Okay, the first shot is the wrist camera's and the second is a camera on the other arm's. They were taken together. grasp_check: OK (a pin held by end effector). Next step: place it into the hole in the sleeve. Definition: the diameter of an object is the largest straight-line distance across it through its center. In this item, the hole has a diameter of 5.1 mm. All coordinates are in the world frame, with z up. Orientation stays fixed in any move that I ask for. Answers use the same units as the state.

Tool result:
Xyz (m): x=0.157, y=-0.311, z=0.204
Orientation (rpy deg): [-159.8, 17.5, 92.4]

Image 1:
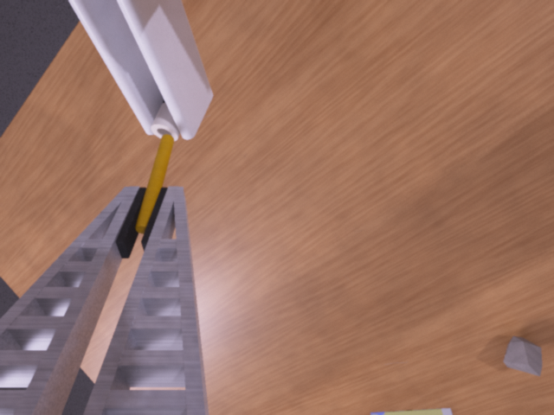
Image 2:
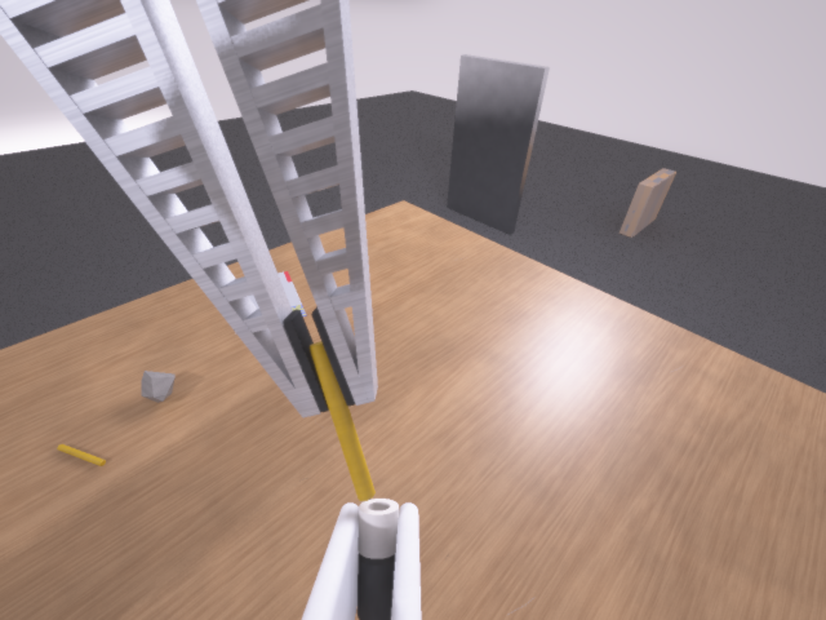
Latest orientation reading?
[-159.8, 17.5, 92.4]

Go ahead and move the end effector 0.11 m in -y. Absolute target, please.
x=0.157, y=-0.421, z=0.204
